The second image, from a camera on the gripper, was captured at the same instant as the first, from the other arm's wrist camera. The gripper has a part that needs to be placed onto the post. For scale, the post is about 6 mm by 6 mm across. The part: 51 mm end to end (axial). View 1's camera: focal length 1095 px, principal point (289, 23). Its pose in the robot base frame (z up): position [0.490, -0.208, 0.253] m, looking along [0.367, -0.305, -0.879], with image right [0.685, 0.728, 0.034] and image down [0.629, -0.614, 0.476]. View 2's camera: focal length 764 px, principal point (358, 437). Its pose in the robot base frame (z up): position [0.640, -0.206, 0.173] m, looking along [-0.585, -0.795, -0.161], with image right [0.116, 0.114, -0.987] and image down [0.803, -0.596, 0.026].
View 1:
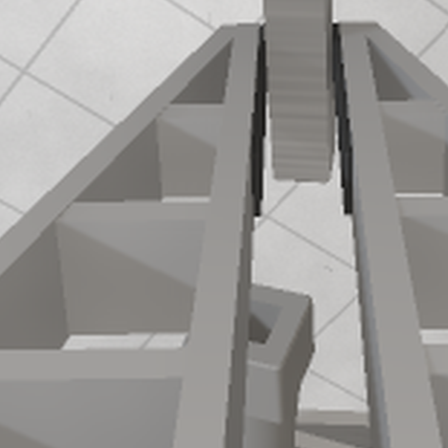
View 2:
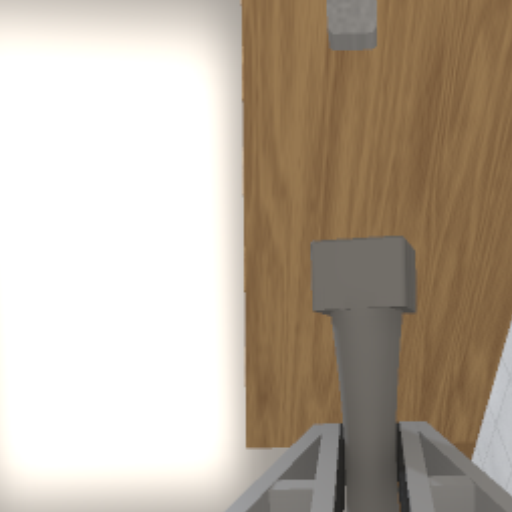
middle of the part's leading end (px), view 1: (248, 319)
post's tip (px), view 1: (305, 167)
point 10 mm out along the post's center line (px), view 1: (307, 239)
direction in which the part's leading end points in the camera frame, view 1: [-0.04, -0.87, -0.49]
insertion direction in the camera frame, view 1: [-0.04, -0.87, -0.49]
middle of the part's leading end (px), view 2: (364, 245)
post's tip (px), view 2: (352, 41)
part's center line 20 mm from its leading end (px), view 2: (368, 390)
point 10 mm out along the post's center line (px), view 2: (355, 124)
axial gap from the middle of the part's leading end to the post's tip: 24 mm
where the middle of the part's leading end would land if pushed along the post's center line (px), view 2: (359, 66)
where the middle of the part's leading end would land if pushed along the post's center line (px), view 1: (236, 159)
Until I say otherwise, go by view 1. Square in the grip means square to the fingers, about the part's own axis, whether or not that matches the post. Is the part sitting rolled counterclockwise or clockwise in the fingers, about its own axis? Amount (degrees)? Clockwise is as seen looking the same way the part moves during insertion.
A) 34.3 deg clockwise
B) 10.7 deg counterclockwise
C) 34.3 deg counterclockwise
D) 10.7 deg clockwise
B
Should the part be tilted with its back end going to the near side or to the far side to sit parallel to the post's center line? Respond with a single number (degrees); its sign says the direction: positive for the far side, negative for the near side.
0.0
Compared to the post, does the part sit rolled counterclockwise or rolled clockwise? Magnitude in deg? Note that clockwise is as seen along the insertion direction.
10.7 deg counterclockwise
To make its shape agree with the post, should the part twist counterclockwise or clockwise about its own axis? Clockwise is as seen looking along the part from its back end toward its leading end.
clockwise
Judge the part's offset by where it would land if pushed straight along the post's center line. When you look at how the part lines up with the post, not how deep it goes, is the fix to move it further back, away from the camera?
No
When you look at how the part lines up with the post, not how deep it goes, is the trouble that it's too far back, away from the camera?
Yes
